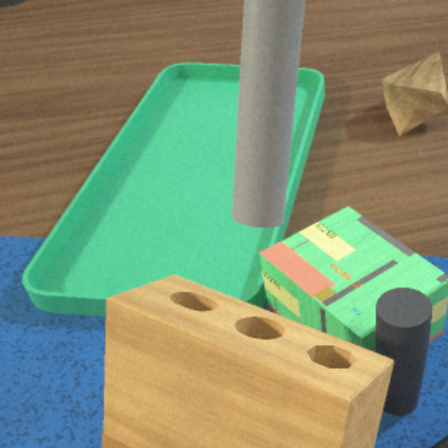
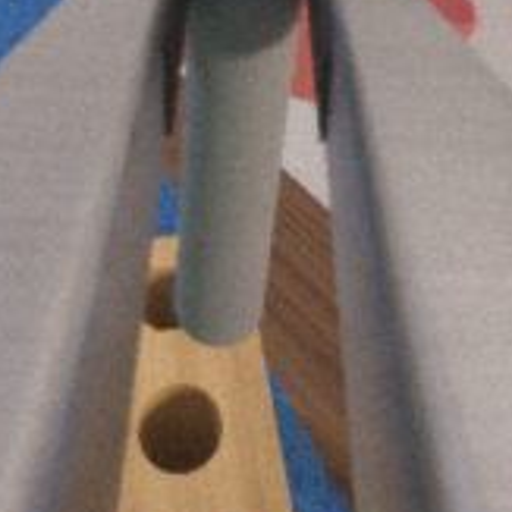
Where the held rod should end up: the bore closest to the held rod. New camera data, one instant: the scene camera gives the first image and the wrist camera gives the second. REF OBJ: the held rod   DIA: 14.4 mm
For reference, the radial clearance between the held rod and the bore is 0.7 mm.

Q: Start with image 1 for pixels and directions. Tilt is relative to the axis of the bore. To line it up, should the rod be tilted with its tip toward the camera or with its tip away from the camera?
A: Tilt it 2° with its tip toward the camera.
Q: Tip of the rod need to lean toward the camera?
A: Yes
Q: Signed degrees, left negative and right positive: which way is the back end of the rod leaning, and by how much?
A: -2°
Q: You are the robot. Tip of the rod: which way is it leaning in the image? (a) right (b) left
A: a
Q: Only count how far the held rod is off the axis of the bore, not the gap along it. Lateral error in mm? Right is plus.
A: -4.7 mm
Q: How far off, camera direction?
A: 5.2 mm too close to the camera.
